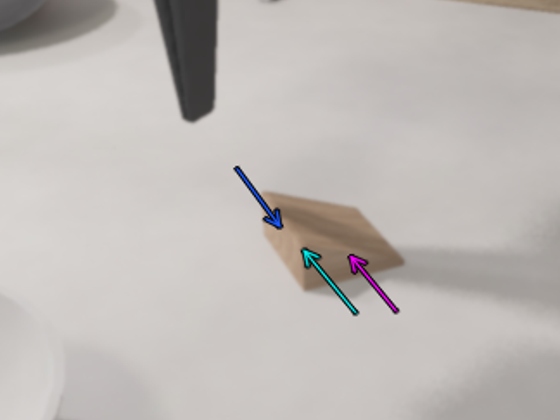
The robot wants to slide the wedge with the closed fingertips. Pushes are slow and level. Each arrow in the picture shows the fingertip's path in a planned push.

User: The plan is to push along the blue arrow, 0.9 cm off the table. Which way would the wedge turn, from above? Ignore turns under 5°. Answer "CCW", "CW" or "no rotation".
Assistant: CCW

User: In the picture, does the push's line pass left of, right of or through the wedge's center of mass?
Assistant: Left of it

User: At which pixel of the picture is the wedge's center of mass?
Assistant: (319, 237)

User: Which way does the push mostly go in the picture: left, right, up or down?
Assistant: down
